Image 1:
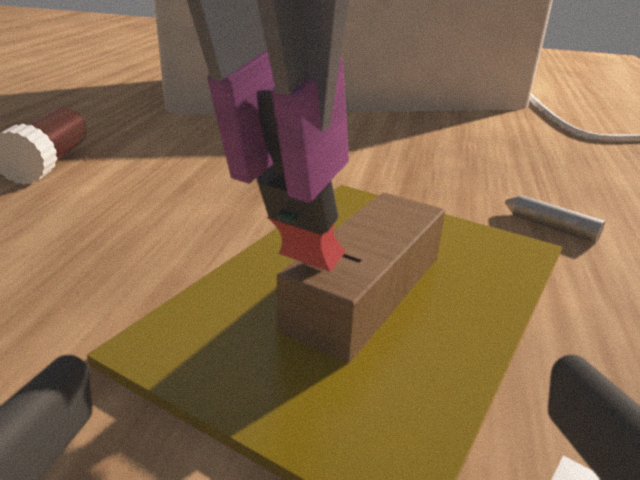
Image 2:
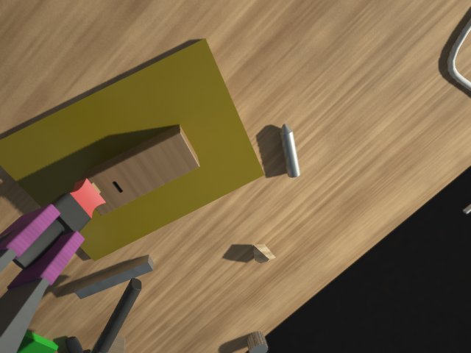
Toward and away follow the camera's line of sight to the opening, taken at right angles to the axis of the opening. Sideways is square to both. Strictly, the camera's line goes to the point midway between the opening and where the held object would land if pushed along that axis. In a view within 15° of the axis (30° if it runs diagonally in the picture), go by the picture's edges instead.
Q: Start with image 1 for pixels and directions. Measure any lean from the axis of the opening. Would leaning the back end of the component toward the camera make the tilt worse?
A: Yes
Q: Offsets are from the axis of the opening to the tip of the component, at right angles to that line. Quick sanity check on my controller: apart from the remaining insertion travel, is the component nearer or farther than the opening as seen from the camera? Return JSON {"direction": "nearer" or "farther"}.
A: {"direction": "nearer"}
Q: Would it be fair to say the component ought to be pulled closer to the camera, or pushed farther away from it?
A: pushed
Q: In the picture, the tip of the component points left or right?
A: right
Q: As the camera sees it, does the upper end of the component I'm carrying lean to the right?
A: No
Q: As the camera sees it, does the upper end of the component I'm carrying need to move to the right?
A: Yes
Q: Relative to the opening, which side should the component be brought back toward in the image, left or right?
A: Right
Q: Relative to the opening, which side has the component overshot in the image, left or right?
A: Left
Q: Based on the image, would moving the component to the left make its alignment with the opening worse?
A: Yes
